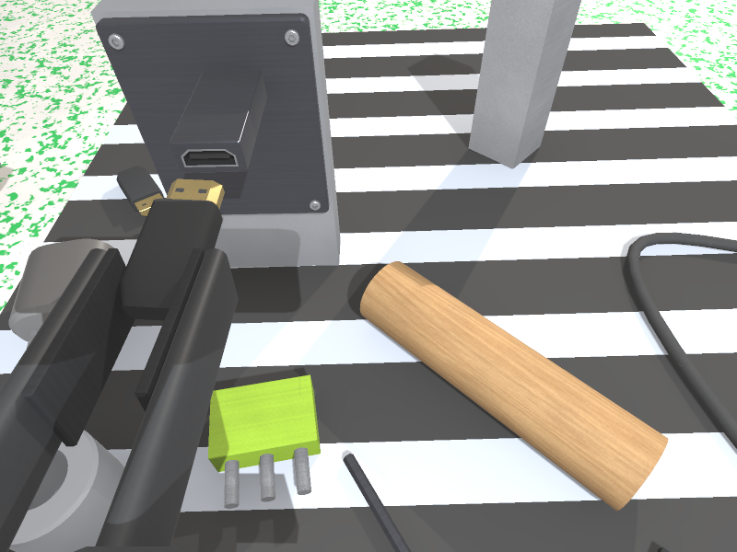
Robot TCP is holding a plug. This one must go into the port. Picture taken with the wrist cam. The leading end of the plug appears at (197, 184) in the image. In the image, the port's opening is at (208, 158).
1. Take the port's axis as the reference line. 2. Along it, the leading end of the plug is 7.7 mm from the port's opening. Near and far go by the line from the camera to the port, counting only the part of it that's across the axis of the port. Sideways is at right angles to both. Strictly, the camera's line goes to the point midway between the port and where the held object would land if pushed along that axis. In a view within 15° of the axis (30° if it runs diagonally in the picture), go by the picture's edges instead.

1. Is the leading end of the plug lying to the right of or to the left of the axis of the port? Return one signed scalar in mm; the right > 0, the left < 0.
-0.3
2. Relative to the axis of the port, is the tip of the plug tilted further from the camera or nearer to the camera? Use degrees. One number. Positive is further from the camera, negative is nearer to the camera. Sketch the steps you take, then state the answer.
Tip at (197, 184)
30 mm back along its center line: (165, 275)
If it were straight, that would be at (168, 265)
The difference has a component of 11.9 px further from the camera
At about 2.61 px/mm, that's 11.9 / 2.61 = 4.6 mm
Its rear end leans asin(4.6 / 30) = 9° that way, so its tip points nearer to the camera
Answer: -9
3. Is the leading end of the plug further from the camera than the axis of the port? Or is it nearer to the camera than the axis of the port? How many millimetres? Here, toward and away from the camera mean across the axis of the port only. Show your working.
Tip at (197, 184), port at (208, 158)
Gap along the axis ≈ 7.7 mm
Pushed straight in, it lands at (204, 167)
Its miss has a component of 10.9 px further from the camera
Scale that way ≈ 2.74 px/mm
Offset = 10.9 / 2.74 = 4.0 mm
Answer: further, 4.0 mm
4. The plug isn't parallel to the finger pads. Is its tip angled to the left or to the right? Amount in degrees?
right, 4 degrees
